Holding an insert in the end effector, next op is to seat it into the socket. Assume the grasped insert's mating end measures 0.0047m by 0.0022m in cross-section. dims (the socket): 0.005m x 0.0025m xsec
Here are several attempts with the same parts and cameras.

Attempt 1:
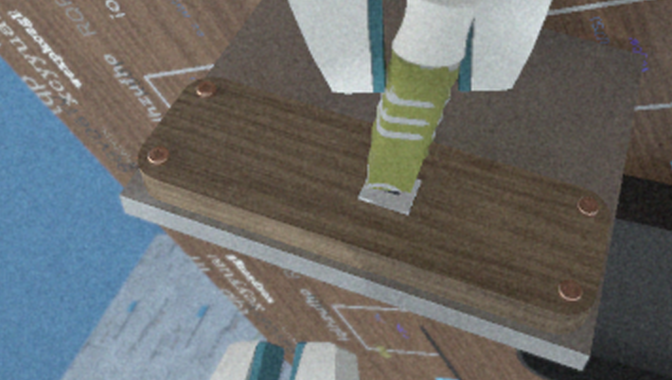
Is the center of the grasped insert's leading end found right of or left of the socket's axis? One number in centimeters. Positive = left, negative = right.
0.10
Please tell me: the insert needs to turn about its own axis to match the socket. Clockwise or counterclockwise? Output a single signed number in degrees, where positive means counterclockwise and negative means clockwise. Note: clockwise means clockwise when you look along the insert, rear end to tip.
-18
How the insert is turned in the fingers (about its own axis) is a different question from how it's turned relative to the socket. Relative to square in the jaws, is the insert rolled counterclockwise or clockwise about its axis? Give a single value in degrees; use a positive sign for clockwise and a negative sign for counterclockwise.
2
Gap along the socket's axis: 0.54 cm

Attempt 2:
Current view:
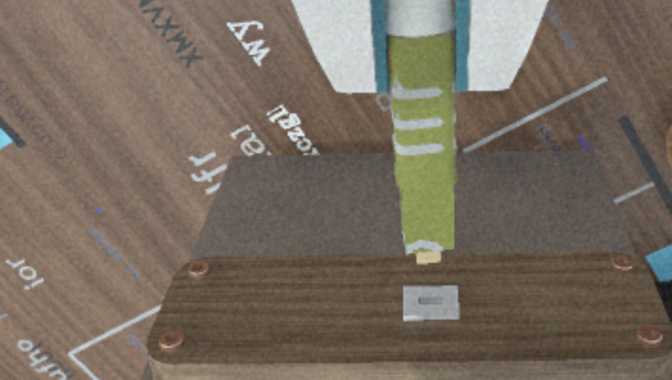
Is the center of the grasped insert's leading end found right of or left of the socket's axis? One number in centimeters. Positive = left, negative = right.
0.03
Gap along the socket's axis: 1.38 cm

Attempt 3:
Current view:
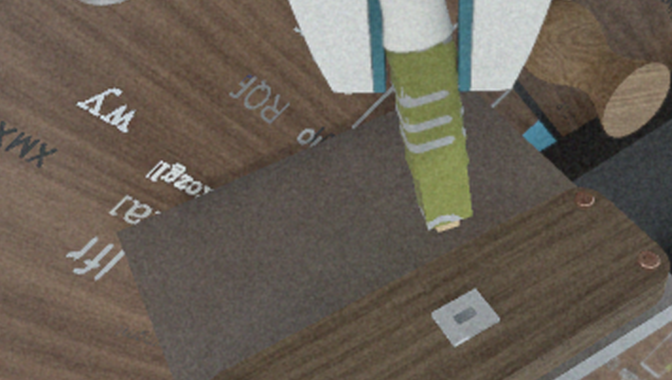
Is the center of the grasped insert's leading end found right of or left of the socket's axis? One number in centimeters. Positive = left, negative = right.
0.31
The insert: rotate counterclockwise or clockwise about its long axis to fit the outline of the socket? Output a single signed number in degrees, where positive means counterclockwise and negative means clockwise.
15
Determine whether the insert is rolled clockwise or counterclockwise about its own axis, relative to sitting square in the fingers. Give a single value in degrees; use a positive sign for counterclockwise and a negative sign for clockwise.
16
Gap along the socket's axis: 2.07 cm

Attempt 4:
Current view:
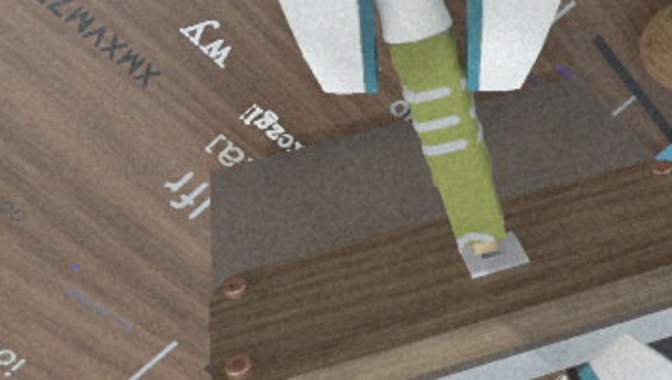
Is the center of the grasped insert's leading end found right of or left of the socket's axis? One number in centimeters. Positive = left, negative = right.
0.10
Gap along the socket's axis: 0.18 cm

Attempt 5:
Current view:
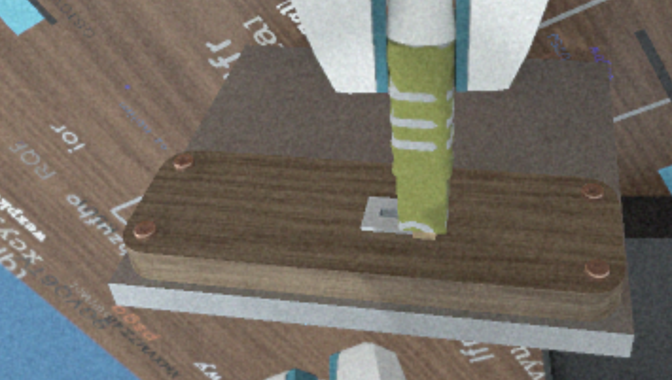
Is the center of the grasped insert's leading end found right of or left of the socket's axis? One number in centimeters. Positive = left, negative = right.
-0.66
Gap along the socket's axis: 0.18 cm

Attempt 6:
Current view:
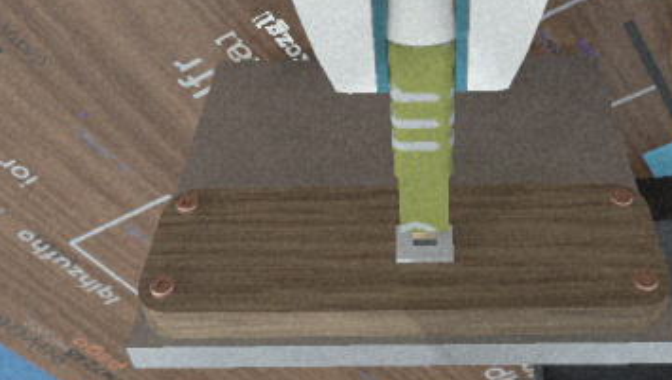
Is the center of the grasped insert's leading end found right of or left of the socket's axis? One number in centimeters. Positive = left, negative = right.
0.00
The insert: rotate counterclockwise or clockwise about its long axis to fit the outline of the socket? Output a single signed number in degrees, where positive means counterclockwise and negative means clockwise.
0
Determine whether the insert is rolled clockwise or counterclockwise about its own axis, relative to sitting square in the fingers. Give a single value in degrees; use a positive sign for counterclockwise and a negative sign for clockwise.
0
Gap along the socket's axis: 0.19 cm

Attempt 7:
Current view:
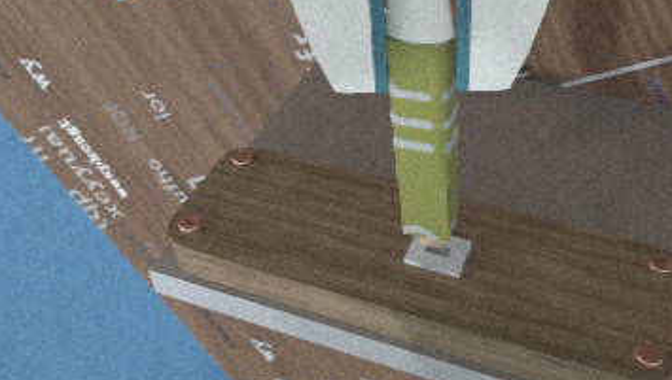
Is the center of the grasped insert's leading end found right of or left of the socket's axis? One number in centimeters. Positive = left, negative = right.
0.13
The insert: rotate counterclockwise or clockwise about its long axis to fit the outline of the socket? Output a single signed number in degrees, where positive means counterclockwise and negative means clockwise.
-2
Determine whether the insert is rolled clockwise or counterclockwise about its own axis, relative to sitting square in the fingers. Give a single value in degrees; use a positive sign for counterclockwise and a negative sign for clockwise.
-18
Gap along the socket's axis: 0.14 cm

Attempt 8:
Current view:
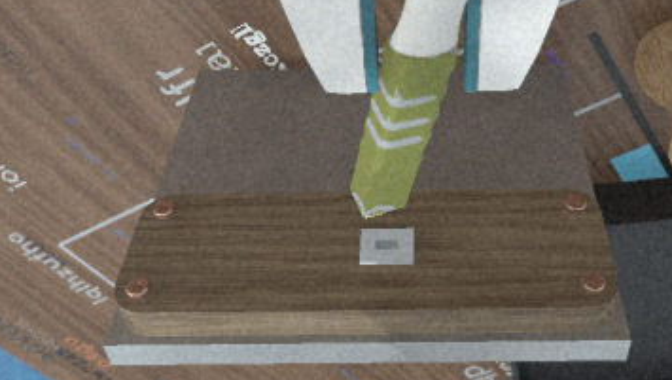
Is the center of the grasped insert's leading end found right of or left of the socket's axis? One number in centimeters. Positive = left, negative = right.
0.24
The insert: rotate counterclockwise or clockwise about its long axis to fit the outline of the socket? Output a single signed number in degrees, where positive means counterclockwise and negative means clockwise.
-24
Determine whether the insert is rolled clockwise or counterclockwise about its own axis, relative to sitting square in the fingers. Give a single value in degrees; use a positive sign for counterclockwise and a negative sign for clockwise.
23
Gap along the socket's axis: 1.05 cm
